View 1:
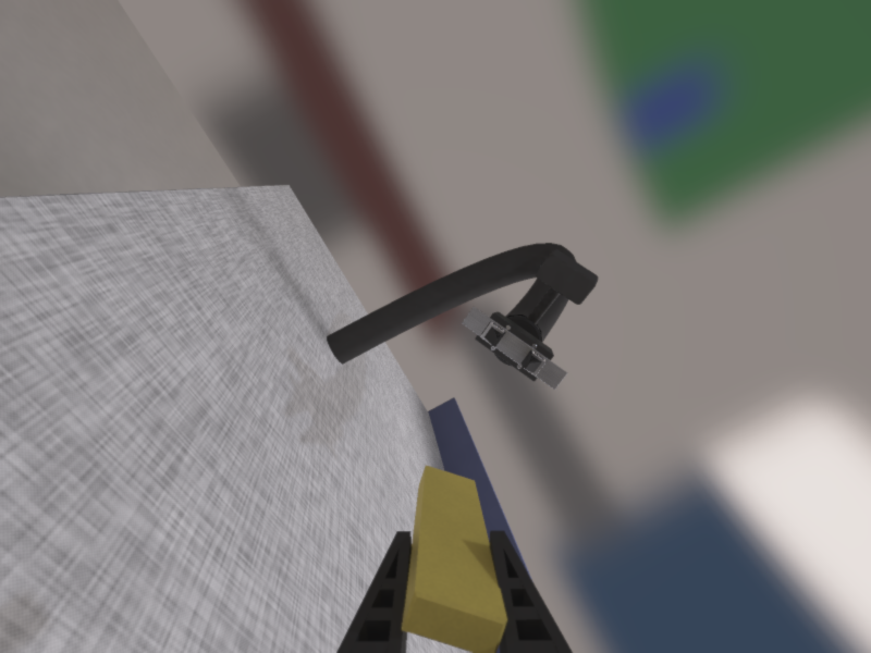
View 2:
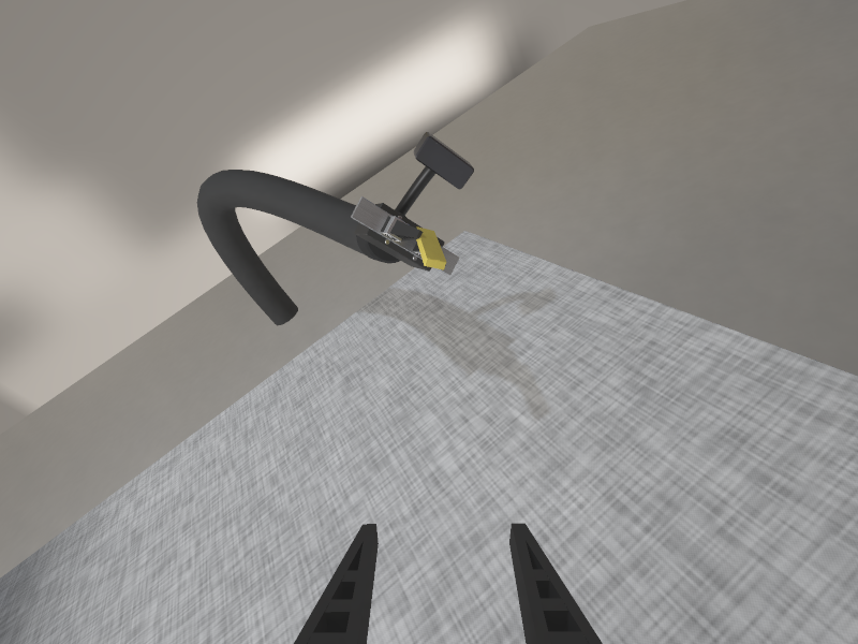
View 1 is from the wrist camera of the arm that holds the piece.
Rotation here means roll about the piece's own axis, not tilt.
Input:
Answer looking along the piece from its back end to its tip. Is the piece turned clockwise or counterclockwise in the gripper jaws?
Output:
clockwise

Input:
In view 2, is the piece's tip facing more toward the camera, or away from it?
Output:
toward

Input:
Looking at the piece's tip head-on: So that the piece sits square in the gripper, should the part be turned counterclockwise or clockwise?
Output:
clockwise

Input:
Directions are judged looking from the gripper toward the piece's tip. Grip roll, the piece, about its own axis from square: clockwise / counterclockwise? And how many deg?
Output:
18° clockwise
